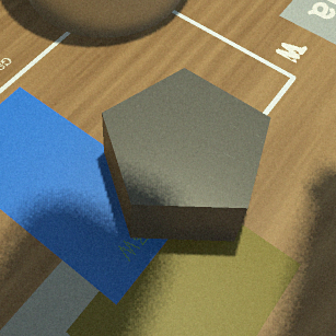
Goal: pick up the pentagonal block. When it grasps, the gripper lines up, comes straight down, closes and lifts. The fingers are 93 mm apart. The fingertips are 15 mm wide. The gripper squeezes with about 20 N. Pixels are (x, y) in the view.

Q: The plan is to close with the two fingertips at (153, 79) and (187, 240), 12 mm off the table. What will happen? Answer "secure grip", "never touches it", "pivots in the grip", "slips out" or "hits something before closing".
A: secure grip
